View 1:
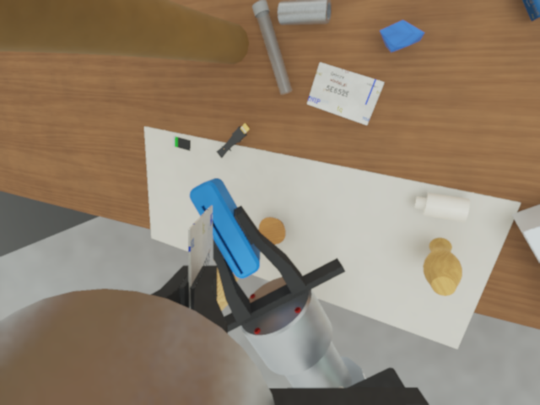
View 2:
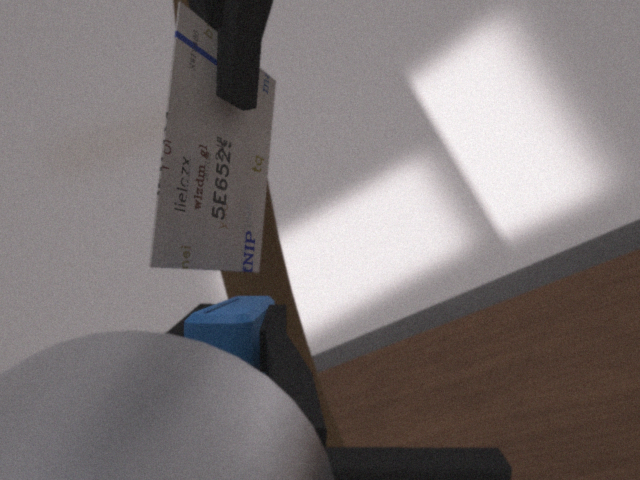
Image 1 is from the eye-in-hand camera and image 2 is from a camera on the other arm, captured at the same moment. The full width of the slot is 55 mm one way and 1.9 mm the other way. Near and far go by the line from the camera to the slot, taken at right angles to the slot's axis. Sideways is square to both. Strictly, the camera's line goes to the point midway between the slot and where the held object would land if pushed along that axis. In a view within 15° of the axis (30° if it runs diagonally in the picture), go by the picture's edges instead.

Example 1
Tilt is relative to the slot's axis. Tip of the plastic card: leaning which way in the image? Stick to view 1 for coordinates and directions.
Left

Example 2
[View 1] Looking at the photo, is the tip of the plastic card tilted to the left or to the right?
To the left.

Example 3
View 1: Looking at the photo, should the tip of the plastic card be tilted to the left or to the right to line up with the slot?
To the right.

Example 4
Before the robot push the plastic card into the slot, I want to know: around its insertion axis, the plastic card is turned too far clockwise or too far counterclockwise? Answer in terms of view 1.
Too far clockwise

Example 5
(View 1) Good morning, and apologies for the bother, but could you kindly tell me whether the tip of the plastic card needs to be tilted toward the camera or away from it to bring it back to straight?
Toward

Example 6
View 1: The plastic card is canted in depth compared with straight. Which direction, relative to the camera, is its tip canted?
Away from the camera

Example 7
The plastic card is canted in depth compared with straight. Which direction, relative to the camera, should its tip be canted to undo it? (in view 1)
Toward the camera

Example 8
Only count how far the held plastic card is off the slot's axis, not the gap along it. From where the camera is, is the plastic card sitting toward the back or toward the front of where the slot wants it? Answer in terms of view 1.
back

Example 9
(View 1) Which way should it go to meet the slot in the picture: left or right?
Right

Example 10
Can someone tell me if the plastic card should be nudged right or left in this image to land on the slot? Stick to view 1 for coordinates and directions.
It should be nudged right.
